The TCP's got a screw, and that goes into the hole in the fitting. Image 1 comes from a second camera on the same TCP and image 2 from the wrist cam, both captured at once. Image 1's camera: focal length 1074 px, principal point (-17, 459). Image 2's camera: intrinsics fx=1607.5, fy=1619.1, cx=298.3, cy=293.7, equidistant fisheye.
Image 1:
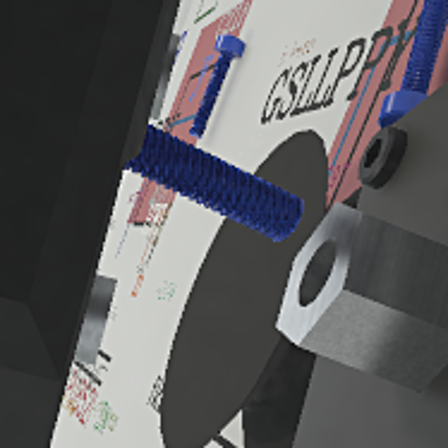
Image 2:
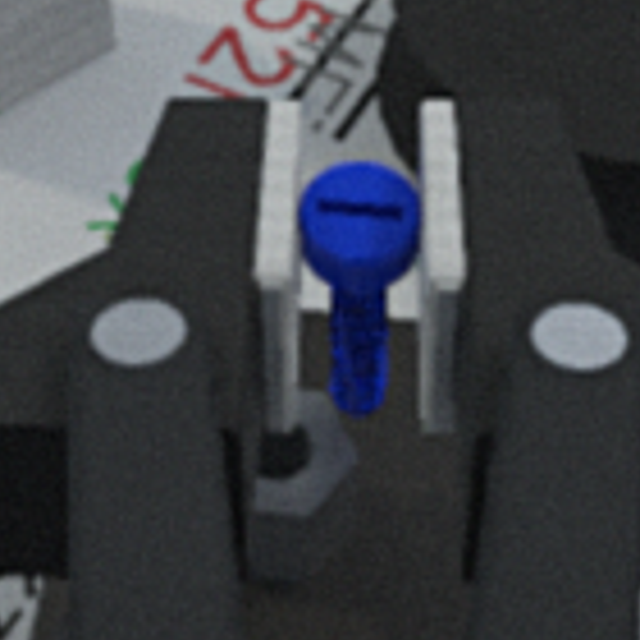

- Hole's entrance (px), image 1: (317, 272)
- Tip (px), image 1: (289, 220)
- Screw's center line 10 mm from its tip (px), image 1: (185, 169)
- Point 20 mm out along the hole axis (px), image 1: (77, 179)
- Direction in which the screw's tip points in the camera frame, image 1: [0.90, 0.34, 0.27]
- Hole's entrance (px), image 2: (276, 448)
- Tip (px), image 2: (358, 394)
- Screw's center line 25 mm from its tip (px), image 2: (360, 217)
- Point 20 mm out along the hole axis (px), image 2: (272, 281)
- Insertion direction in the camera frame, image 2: [0.00, 0.60, 0.80]
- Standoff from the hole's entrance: 1.7 mm
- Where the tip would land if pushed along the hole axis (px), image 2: (357, 406)
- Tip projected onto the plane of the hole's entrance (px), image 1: (307, 227)
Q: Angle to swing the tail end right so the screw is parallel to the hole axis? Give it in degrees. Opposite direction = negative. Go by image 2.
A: 1
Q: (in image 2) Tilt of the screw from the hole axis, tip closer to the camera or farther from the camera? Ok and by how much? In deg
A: Farther, 8 deg
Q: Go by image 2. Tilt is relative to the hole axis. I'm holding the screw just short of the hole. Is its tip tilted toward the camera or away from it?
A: Away from the camera.
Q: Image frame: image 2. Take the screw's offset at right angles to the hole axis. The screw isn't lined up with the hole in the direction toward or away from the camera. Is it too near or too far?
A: Too far
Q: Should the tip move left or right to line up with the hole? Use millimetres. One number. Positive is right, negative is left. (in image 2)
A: -6.0
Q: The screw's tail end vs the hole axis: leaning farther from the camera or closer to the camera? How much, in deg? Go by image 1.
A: Closer, 8 deg
